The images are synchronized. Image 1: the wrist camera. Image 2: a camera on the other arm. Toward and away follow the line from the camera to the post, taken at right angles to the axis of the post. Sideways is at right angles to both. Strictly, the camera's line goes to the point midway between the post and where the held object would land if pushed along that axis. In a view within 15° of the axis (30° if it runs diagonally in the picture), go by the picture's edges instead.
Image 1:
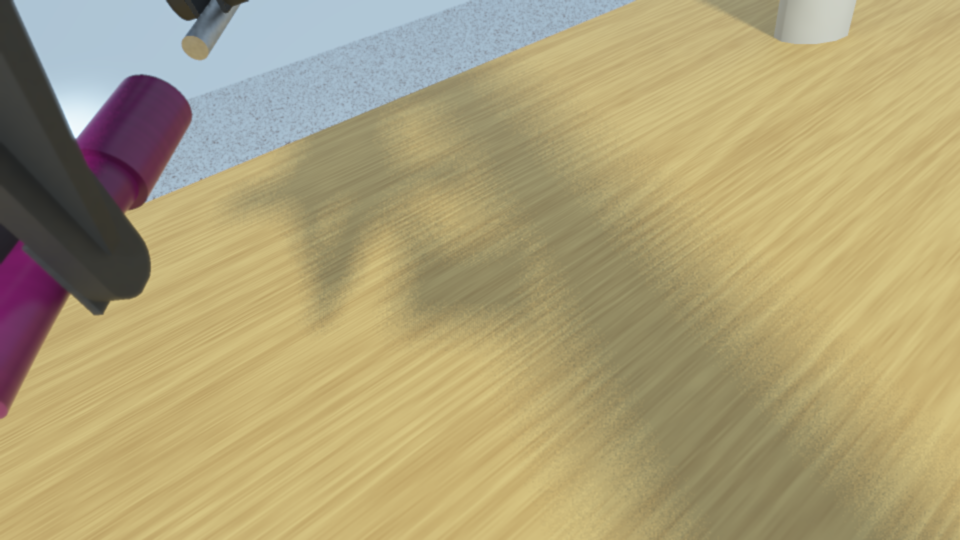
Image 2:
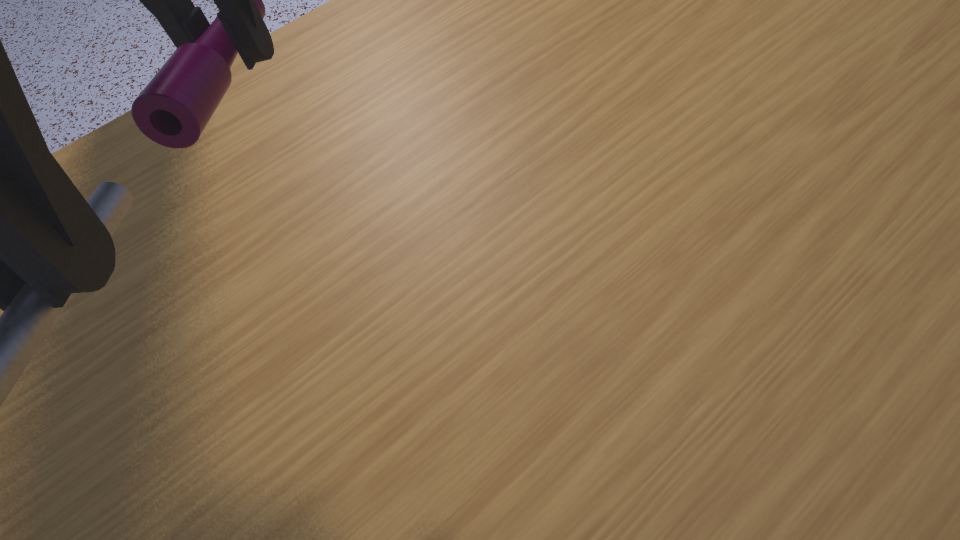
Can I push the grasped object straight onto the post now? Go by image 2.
Yes. It's lined up and straight, so guide it straight on.
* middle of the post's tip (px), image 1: [195, 48]
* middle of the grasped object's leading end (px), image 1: [156, 104]
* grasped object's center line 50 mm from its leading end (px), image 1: [12, 315]
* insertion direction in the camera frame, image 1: [-0.05, -0.75, 0.66]
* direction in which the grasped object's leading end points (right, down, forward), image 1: [-0.05, -0.75, 0.66]
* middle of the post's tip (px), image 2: [115, 194]
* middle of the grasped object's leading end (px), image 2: [165, 122]
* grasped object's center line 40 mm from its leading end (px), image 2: [224, 39]
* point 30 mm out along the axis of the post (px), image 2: [177, 105]
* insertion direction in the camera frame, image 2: [0.04, 0.73, -0.68]
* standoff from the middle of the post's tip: 23.2 mm
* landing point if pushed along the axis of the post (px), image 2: [115, 194]
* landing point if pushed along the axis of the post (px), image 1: [195, 48]
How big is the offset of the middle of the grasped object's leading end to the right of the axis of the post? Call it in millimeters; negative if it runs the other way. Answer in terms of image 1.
0.0
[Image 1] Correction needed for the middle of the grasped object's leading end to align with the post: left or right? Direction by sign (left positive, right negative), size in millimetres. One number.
0.0
